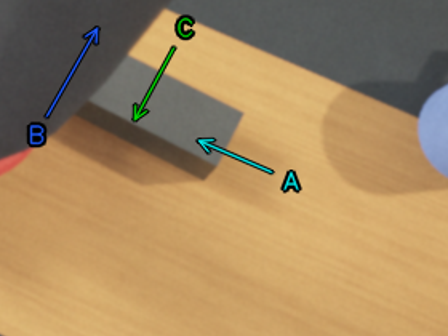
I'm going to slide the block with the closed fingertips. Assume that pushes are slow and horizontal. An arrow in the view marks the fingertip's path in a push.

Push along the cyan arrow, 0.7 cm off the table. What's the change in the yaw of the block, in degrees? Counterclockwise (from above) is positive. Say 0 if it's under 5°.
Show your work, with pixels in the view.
The push goes from (271, 172) to (199, 140).
In the view, it goes mostly left.
The center of mass is at (146, 110). Projected to the push's height, it's at (144, 118).
The push's line passes through the center of mass.
Pushing left, through the center of mass, slides it with almost no turn.
Answer: 0
